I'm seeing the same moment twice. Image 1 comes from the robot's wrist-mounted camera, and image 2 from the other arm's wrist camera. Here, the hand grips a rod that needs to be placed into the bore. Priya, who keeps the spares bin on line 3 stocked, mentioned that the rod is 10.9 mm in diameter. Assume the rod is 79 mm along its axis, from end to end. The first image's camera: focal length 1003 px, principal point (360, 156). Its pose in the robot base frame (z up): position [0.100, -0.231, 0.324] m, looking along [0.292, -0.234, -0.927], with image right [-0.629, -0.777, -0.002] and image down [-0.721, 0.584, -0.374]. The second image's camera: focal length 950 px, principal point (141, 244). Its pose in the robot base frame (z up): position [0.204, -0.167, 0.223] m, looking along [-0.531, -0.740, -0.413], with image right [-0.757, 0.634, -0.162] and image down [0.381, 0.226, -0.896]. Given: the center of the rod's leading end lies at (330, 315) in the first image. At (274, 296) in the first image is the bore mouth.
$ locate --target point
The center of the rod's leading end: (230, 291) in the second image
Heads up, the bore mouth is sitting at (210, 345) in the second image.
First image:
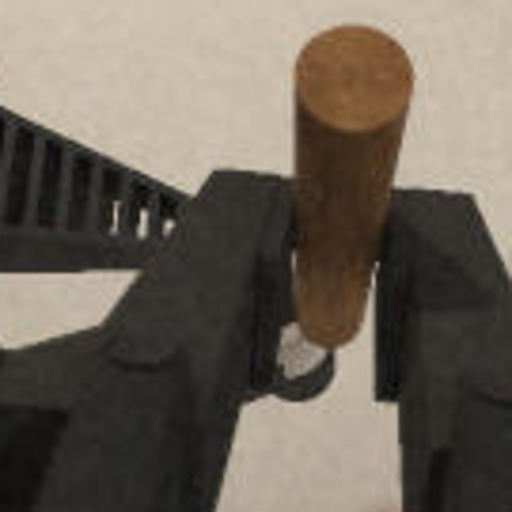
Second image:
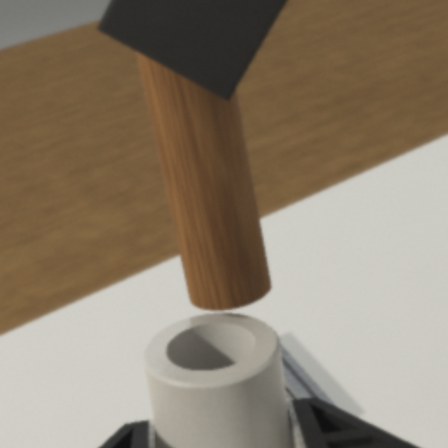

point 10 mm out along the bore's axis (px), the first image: (269, 280)
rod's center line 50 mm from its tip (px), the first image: (342, 197)
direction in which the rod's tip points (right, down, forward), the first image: [-0.06, 0.42, 0.91]
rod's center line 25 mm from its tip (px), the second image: (193, 108)
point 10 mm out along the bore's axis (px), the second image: (199, 274)
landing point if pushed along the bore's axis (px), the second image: (232, 305)
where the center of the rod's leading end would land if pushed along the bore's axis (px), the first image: (330, 318)
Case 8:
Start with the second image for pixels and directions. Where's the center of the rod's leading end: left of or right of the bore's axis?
right
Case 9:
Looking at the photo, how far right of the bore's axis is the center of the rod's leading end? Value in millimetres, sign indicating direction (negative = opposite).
3.5
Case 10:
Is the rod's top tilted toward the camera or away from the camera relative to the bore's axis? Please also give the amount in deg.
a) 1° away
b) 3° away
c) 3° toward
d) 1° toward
b
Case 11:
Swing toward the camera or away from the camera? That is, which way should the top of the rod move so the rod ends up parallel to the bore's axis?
toward
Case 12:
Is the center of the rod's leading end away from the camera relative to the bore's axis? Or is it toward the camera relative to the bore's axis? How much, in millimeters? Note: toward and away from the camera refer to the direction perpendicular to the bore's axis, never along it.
away, 9.3 mm
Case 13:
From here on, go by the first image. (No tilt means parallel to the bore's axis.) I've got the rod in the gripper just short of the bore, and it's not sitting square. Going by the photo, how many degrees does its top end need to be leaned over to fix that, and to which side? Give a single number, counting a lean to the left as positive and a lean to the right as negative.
3°
